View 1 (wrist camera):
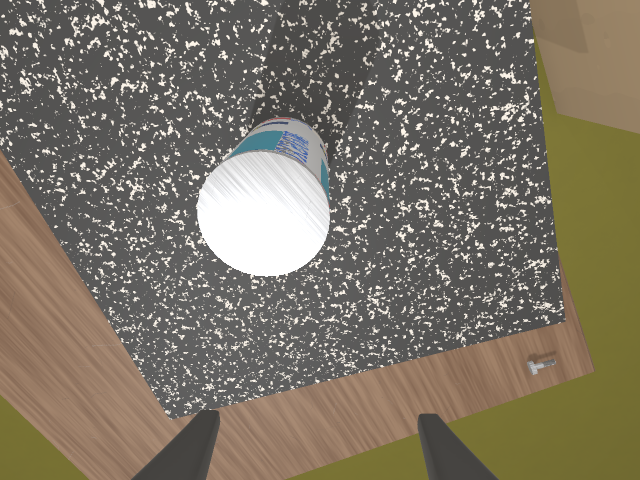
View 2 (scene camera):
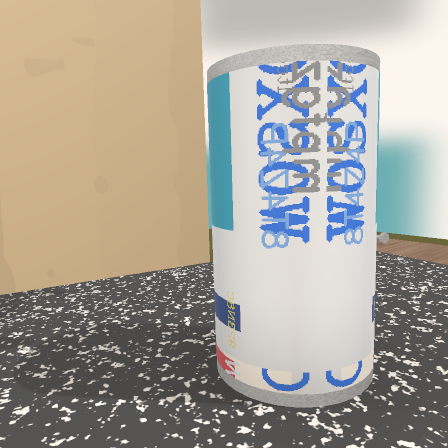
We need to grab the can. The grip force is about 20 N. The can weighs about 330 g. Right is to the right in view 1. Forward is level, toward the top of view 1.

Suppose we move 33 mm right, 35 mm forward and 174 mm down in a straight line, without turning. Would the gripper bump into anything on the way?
Yes
